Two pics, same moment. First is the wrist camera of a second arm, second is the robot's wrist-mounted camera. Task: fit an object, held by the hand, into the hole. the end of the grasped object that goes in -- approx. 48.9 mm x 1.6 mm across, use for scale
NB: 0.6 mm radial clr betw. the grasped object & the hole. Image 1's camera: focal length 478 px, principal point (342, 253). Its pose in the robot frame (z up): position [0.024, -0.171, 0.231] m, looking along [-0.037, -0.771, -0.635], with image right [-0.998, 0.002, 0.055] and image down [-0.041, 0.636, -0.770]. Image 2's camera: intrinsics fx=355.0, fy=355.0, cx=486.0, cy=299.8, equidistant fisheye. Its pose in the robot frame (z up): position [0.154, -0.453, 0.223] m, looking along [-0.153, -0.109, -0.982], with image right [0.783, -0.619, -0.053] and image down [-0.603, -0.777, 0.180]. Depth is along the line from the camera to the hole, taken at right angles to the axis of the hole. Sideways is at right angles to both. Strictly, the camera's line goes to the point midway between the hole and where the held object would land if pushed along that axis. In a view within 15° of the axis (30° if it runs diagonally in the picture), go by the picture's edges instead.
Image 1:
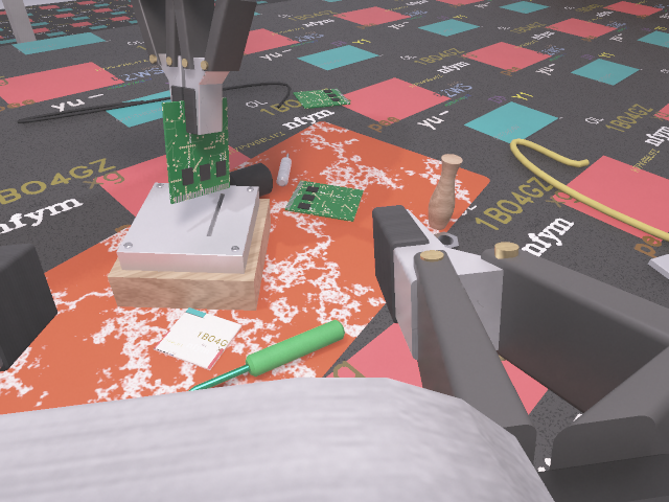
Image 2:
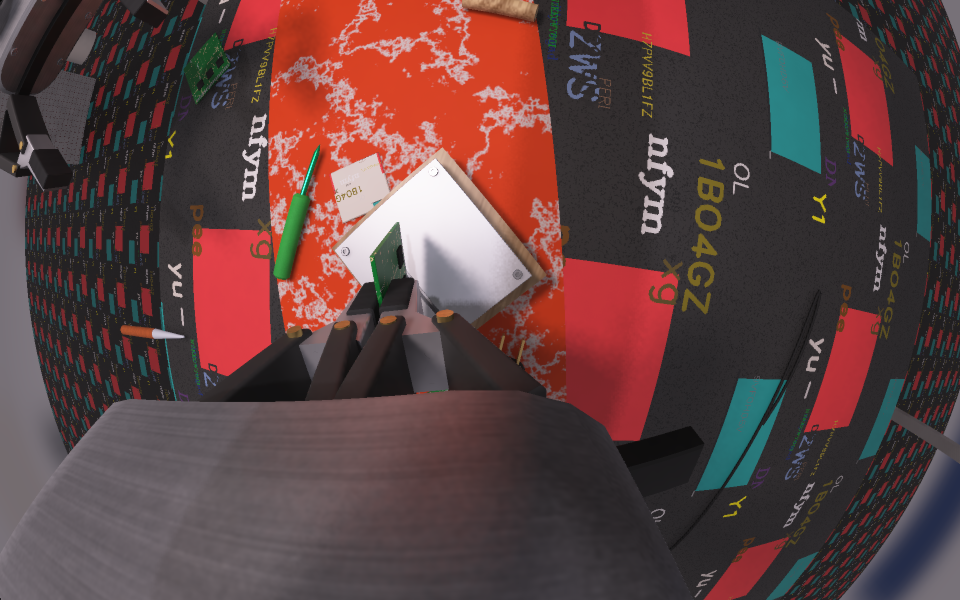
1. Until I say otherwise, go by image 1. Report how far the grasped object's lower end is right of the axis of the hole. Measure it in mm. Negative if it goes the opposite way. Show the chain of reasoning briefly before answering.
Leading end at (202, 195), hole at (216, 213)
Gap along the axis ≈ 18.1 mm
Pushed straight in, it lands at (205, 217)
Its miss has a component of 10.9 px left
Scale that way ≈ 1.52 px/mm
Offset = 10.9 / 1.52 = 7.2 mm
Answer: -7.2
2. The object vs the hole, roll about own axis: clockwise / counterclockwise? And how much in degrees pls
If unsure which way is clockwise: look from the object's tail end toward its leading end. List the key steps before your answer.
Across its leading end, its midline runs from (172, 203) to (228, 187)
Matched to the hole, that would run from (192, 207) to (210, 184)
So it's rolled about 34° clockwise
Answer: clockwise, 34°
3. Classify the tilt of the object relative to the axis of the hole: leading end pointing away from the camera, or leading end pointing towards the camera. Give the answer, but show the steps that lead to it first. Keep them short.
Leading end at (202, 195)
30 mm back along its center line: (199, 149)
If it were straight, that would be at (195, 153)
The difference has a component of 5.7 px away from the camera
At about 0.76 px/mm, that's 5.7 / 0.76 = 7.5 mm
Its tail end leans asin(7.5 / 30) = 14° that way, so its leading end points towards the camera
Answer: towards
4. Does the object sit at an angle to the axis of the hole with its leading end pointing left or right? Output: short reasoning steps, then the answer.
Leading end at (202, 195)
30 mm back along its center line: (199, 149)
If it were straight, that would be at (195, 153)
The difference has a component of 4.2 px right
At about 1.67 px/mm, that's 4.2 / 1.67 = 2.5 mm
Its tail end leans asin(2.5 / 30) = 5° that way, so its leading end points left
Answer: left
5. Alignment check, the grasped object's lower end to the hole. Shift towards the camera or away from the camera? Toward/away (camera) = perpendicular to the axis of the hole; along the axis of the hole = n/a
away
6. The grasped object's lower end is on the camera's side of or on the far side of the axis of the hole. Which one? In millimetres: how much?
camera's side, 3.5 mm
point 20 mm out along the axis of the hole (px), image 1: (212, 188)
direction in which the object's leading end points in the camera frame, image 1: [-0.06, 0.91, 0.41]
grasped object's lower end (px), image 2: (405, 271)
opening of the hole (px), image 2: (412, 282)
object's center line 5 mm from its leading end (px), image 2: (403, 274)
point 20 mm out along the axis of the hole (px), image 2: (401, 288)
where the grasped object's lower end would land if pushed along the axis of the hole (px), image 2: (414, 267)
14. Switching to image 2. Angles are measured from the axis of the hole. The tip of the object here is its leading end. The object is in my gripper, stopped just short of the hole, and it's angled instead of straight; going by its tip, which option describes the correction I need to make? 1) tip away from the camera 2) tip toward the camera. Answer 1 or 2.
2
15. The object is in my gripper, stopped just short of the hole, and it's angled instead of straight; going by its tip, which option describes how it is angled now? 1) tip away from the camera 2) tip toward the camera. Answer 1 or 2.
1
